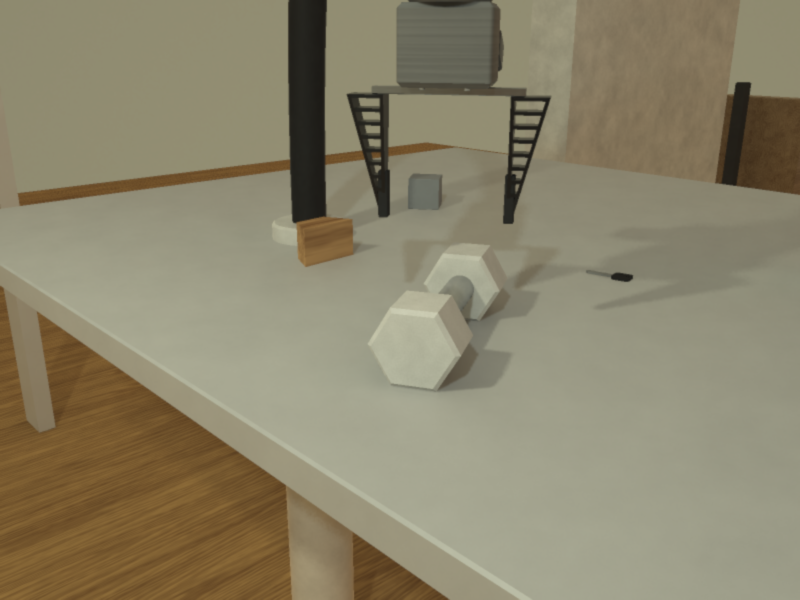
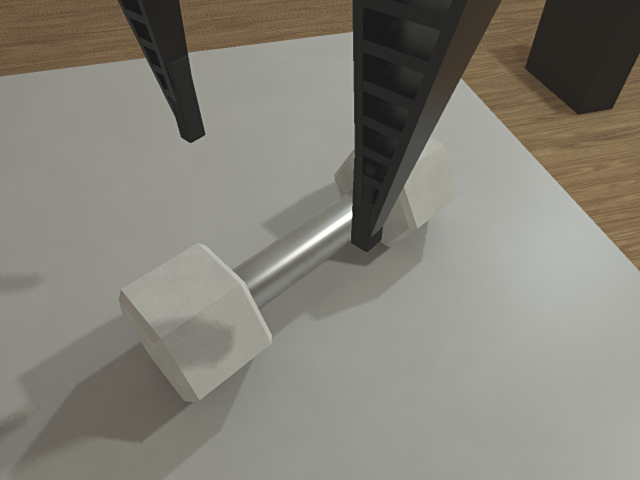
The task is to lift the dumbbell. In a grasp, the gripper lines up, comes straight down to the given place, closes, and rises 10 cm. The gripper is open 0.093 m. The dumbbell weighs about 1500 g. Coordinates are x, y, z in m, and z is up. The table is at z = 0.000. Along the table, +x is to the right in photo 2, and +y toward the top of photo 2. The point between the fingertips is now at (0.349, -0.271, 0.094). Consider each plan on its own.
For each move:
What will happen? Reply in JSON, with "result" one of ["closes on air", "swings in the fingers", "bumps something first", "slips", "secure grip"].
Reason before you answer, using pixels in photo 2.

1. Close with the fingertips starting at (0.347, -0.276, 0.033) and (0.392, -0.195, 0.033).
Open fingertips: (276, 284) and (358, 178)
Their height above the table: 0.033 m
Way in: a finger hits the dumbbell at (366, 146).
Answer: {"result": "bumps something first"}

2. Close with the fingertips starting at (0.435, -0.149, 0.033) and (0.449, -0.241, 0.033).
Open fingertips: (416, 134) and (465, 230)
Their height above the table: 0.033 m
Way in: clear.
The fingers overlap it by 0.025 m from their tips.
They meet a corner or a slope.
That's too steep for friction to hold.
Answer: {"result": "slips"}
